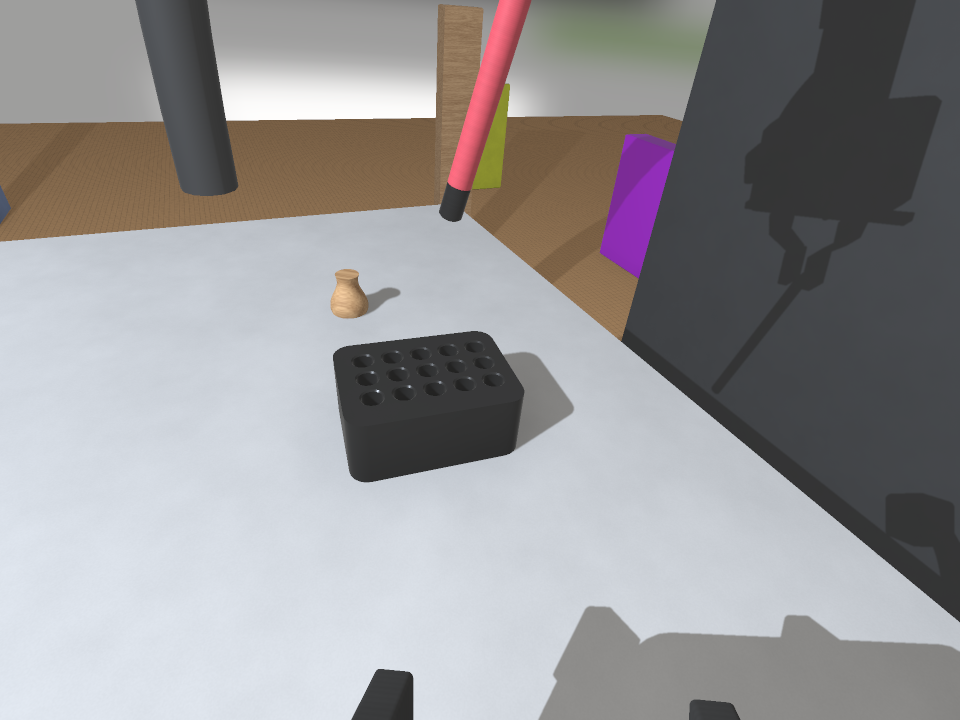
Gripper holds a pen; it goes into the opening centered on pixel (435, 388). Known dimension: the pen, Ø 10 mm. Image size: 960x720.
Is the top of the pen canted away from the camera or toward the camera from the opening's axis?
Toward
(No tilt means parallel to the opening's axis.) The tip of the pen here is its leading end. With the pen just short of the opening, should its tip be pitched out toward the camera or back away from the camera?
Out toward the camera
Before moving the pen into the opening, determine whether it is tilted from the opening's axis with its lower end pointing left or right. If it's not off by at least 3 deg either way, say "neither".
Left
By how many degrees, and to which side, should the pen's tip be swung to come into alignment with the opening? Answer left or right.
14 degrees, right
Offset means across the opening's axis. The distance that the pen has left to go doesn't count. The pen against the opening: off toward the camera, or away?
away
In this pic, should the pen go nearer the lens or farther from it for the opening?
Nearer
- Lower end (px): (449, 216)
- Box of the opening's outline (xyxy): [424, 381, 445, 394]
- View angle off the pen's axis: 65 deg
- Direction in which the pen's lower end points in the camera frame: [-0.31, 0.72, 0.62]
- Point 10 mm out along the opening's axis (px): (435, 372)
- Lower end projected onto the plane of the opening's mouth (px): (443, 379)
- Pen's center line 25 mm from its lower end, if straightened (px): (452, 154)
